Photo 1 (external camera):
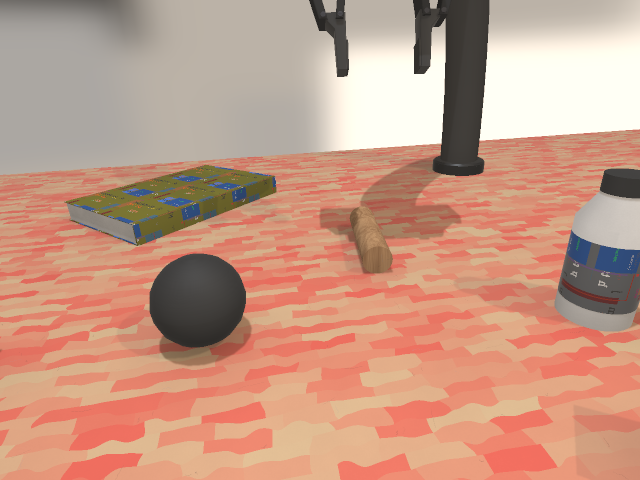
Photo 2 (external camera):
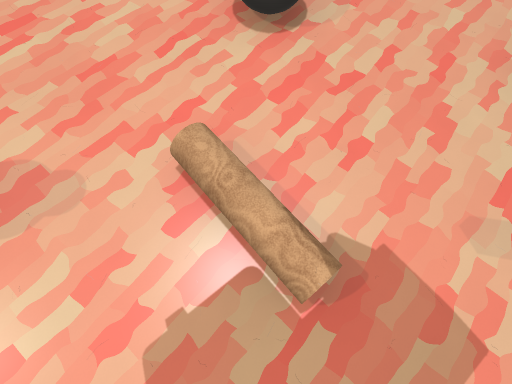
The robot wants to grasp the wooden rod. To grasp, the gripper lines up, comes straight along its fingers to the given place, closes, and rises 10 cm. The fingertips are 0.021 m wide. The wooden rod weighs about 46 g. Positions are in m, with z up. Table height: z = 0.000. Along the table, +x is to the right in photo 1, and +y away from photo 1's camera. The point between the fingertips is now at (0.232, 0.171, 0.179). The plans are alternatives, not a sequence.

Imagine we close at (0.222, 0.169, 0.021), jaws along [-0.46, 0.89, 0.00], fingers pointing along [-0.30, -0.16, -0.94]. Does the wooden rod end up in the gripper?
No.

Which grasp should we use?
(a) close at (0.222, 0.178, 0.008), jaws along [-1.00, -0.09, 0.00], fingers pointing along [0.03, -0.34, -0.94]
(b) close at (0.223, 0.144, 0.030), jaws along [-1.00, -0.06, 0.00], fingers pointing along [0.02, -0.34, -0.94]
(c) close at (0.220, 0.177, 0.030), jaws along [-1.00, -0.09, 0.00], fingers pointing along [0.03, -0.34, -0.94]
(a)

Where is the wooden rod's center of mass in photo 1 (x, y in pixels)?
(368, 236)

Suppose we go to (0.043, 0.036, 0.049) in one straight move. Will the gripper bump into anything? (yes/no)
yes

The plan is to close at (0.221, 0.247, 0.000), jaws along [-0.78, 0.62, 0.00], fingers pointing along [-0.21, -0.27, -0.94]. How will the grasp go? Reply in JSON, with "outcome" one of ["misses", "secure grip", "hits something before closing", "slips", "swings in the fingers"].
{"outcome": "hits something before closing"}

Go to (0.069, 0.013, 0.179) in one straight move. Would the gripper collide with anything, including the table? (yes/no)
no

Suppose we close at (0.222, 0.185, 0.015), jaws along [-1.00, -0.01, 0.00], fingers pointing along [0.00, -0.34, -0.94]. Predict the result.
It's held firmly, and lifts cleanly.

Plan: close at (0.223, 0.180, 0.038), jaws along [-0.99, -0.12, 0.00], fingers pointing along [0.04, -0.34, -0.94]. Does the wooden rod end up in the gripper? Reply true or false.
false

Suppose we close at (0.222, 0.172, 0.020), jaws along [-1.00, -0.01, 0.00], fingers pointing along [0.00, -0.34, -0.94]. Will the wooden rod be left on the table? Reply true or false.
false

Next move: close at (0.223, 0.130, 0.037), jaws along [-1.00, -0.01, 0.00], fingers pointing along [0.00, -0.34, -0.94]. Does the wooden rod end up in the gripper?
No.
